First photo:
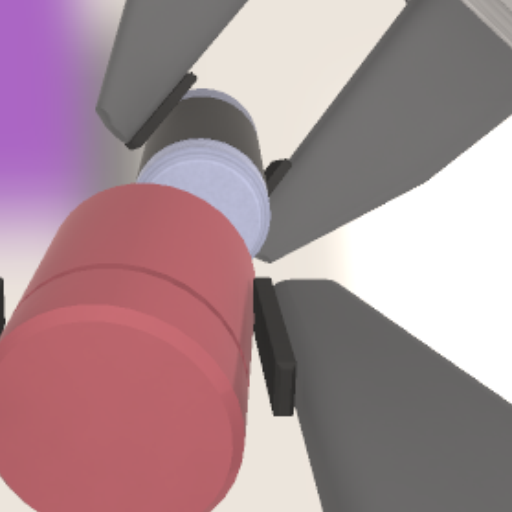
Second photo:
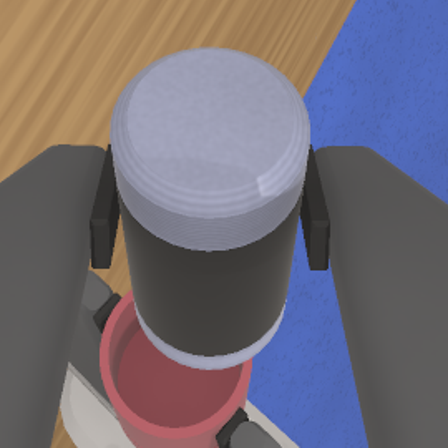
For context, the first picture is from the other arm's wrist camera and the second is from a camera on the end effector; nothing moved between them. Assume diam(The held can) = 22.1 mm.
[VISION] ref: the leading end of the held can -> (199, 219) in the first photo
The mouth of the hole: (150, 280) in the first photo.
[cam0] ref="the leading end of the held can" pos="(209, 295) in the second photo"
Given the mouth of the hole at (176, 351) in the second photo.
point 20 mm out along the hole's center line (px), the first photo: (170, 213)
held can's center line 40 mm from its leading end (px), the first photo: (202, 147)
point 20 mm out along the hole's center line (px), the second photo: (172, 317)
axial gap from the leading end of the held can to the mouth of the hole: 28 mm
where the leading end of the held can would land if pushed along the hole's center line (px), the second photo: (209, 345)
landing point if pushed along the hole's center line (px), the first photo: (178, 314)
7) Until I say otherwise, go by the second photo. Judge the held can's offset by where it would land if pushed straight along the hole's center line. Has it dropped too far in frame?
No
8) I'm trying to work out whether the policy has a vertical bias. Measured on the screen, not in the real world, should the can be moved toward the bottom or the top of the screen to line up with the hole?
Bottom
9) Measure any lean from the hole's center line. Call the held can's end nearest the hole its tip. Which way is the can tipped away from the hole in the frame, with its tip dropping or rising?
dropping
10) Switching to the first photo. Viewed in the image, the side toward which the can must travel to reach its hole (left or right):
Left
